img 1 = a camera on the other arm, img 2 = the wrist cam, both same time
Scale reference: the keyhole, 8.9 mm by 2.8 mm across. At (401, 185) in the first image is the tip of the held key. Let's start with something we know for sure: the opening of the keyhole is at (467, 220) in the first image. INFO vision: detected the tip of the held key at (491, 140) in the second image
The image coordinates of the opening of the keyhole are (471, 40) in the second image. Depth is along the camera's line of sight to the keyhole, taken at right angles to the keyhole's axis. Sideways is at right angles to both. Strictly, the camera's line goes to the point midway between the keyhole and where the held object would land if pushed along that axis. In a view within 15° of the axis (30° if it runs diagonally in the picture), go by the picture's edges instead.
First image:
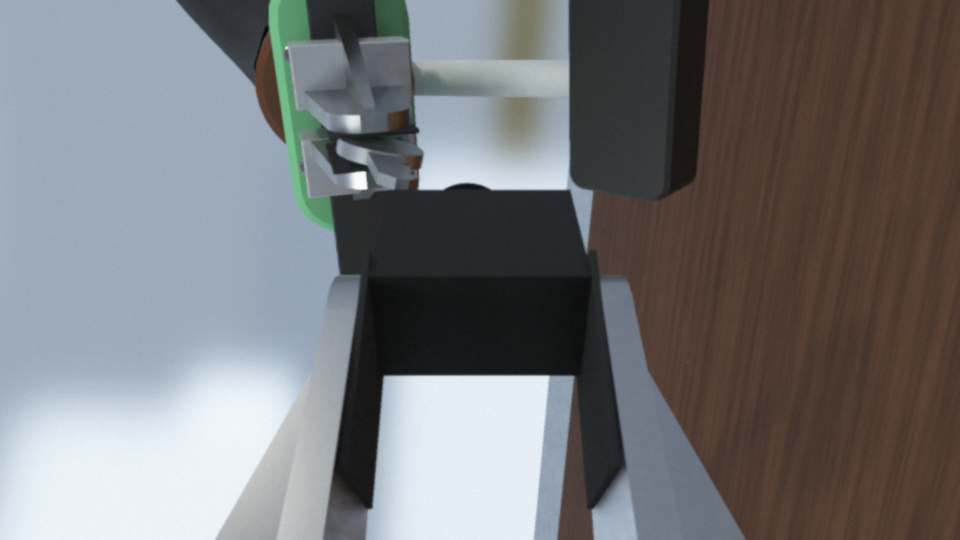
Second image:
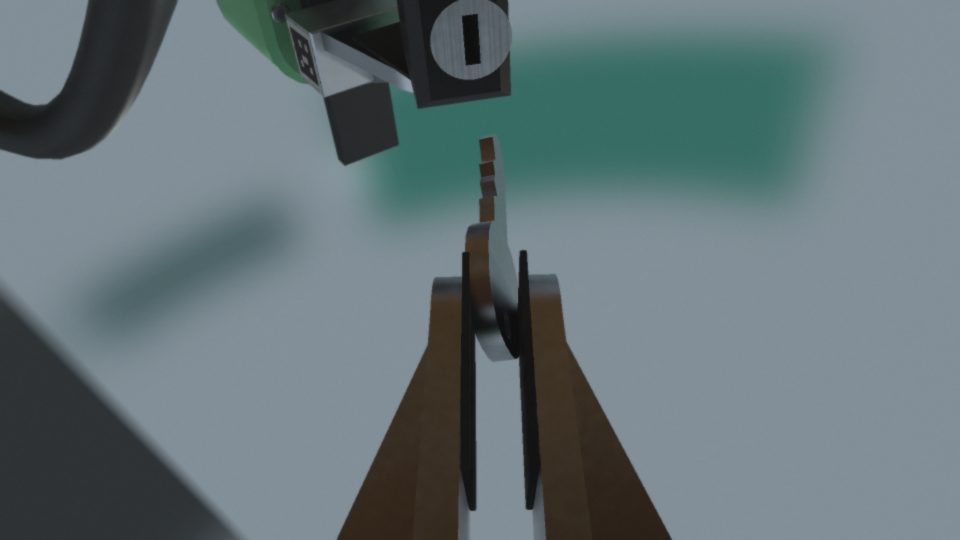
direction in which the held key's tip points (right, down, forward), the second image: [-0.01, -0.84, 0.54]
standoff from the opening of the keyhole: 13 mm
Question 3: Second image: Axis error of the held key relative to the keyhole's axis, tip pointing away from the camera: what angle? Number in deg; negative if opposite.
-12
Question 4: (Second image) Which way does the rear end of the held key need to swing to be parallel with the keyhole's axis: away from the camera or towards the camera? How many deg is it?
towards, 12 degrees
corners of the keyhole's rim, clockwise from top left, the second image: (461, 15), (477, 13), (480, 63), (465, 65)
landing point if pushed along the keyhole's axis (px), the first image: (394, 218)
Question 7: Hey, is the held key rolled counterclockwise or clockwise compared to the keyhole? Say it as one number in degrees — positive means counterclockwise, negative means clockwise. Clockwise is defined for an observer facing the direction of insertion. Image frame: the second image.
+14
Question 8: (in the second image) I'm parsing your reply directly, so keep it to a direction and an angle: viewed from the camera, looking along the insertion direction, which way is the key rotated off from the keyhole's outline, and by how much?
counterclockwise 14°
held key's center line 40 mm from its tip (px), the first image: (374, 142)
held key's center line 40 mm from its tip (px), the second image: (496, 351)
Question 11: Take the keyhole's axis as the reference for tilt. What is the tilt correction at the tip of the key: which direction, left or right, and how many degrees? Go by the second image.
Left, 15°
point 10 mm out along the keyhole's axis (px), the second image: (482, 63)
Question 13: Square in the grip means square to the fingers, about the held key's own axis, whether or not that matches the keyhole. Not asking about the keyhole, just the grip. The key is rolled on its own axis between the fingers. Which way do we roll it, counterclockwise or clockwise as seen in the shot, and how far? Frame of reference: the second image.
Clockwise, 14°
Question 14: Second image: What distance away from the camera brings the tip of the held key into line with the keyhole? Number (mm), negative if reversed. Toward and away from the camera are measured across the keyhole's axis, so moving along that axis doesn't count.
-12
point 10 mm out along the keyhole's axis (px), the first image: (468, 193)
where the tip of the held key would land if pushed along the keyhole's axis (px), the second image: (477, 106)
